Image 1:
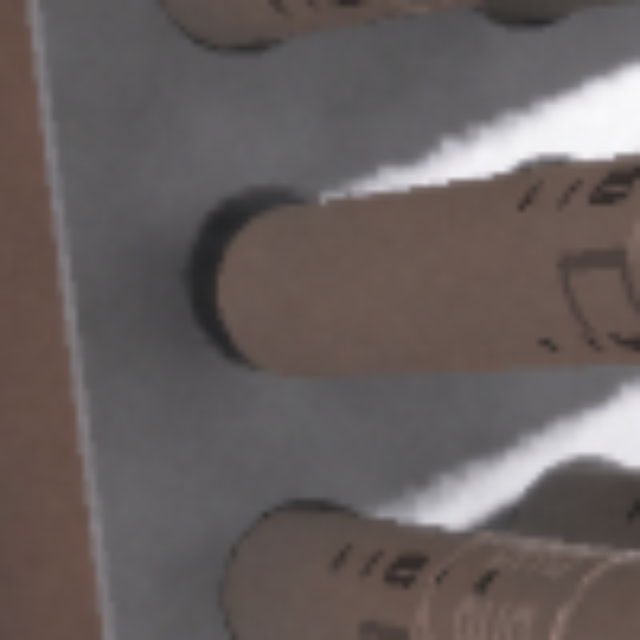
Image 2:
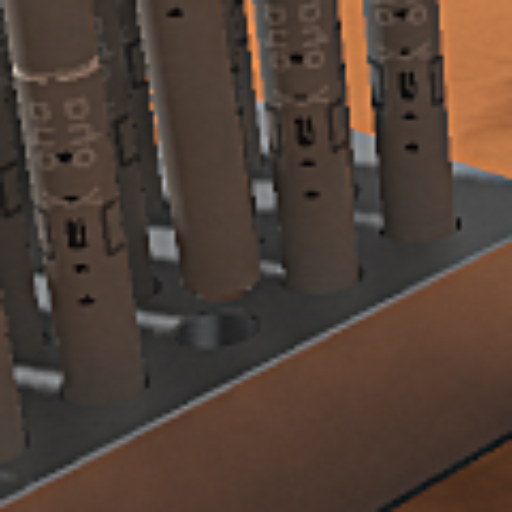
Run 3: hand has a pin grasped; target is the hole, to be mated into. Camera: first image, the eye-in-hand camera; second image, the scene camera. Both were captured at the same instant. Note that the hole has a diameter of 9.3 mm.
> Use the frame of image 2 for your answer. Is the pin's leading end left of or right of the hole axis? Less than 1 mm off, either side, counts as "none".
right
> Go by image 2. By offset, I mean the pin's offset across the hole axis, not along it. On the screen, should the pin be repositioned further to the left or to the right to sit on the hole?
It should be repositioned further to the left.
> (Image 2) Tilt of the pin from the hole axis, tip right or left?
right
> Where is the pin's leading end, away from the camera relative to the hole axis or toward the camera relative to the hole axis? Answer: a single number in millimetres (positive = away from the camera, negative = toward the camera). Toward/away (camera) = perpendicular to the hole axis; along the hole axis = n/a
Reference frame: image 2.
-1
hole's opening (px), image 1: (273, 278)
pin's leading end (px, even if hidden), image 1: (287, 293)
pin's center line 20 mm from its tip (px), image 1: (452, 276)
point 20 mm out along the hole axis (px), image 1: (431, 275)
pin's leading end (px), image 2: (223, 289)
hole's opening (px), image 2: (216, 327)
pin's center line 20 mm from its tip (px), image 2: (198, 127)
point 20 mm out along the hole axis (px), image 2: (196, 166)
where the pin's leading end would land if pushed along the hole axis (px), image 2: (228, 328)
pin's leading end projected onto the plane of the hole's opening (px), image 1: (251, 293)
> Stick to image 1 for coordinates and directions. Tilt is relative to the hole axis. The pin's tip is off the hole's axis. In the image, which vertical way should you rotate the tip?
Up
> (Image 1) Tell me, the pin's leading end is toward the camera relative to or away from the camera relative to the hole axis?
toward
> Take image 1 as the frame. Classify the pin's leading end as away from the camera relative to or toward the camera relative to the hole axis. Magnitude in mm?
1 mm toward
